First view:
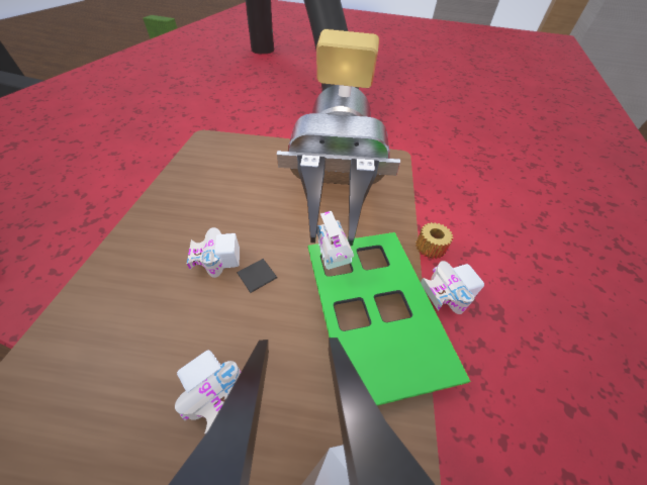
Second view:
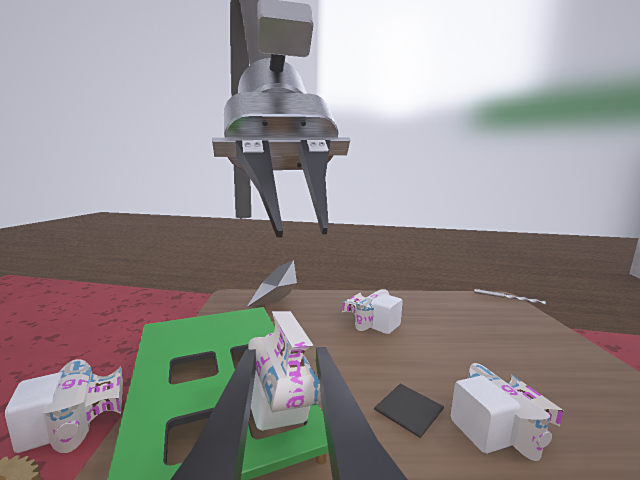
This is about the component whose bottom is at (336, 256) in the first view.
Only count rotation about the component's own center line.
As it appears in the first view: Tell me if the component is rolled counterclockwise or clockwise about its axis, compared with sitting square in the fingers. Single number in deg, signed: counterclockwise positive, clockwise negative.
19
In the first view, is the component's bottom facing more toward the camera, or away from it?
Away
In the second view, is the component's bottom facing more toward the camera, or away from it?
Away
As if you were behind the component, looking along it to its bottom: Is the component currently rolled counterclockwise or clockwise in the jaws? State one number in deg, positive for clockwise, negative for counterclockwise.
-19
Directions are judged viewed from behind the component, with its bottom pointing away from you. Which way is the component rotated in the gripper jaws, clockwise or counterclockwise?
Counterclockwise
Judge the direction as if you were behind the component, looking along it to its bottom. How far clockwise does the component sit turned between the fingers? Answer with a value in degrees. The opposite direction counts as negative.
-19
